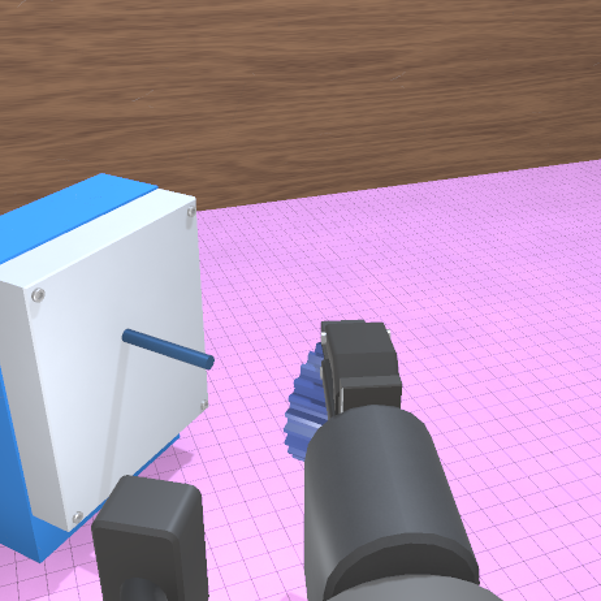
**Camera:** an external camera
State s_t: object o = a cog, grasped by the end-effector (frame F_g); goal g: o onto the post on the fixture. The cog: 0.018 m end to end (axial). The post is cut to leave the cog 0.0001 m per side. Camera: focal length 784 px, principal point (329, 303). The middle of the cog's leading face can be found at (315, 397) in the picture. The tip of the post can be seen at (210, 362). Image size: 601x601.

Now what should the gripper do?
It's lined up and straight, so guide it straight on.

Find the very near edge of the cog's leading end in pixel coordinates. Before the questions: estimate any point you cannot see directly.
(293, 390)

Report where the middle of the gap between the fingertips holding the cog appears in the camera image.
(340, 393)

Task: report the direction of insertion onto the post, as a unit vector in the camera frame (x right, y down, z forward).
[-0.89, -0.24, 0.39]

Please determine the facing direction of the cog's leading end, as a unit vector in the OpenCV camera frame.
[-0.89, -0.24, 0.40]

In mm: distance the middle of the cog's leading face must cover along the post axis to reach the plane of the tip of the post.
54 mm

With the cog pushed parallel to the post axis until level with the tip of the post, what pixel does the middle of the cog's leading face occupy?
(210, 362)

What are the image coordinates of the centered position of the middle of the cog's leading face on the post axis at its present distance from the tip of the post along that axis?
(315, 397)
